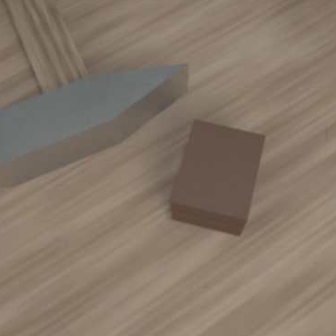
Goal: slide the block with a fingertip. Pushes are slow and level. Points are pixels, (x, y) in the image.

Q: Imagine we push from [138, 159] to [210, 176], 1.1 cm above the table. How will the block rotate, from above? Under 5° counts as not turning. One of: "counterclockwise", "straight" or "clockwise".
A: straight
